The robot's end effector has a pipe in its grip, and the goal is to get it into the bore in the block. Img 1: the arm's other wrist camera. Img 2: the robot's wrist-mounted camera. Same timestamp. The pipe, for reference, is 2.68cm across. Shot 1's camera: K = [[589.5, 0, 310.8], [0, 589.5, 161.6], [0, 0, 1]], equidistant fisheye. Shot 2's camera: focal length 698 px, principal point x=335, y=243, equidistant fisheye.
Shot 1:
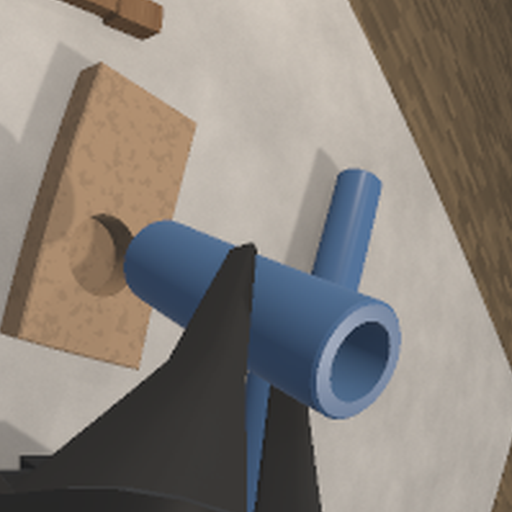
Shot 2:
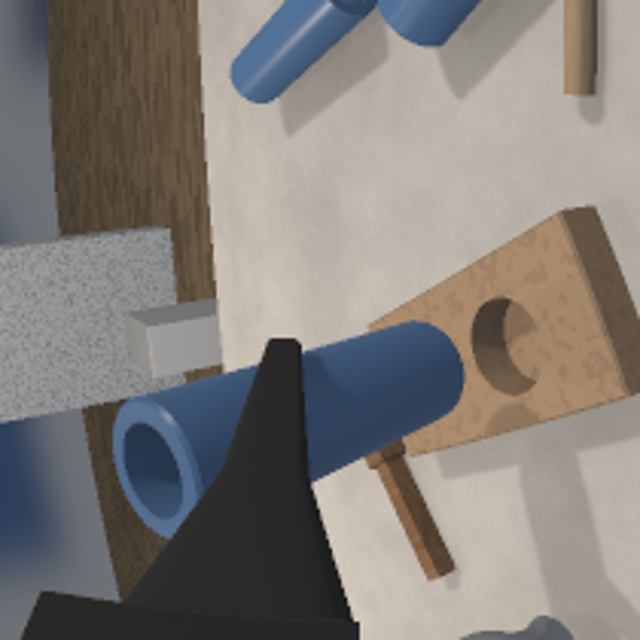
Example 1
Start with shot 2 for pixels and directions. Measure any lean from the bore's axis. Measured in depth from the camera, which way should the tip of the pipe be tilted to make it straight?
Toward the camera
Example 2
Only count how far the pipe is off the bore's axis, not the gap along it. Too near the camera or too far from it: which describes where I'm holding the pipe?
Too near the camera.
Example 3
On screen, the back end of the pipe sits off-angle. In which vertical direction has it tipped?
Down
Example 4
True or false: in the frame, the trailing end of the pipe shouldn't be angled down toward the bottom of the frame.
True
